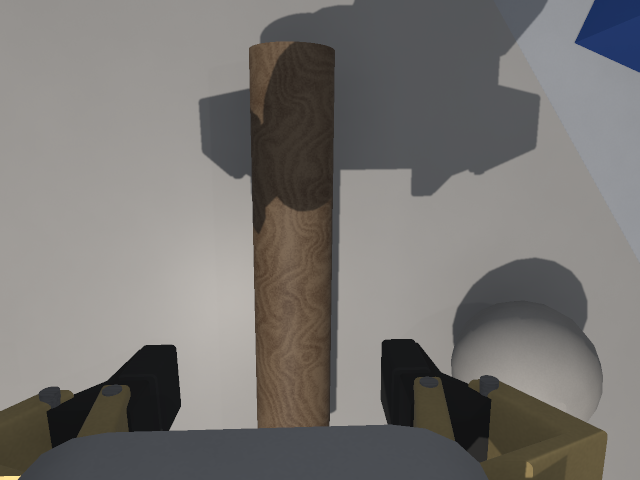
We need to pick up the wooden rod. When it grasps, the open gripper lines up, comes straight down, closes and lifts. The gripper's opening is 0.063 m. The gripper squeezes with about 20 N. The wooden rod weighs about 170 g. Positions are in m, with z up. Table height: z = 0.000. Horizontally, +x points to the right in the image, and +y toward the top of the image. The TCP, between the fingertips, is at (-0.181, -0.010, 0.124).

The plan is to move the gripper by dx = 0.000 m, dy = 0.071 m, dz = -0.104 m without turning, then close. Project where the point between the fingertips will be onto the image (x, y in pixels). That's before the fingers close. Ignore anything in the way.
(289, 142)

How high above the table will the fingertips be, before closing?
0.021 m

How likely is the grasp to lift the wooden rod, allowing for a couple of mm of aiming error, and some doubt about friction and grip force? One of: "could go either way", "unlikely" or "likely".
likely

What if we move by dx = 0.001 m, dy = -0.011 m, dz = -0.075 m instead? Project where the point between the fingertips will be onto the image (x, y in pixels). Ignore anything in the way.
(291, 317)

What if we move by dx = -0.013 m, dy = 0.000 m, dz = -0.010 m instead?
(242, 359)
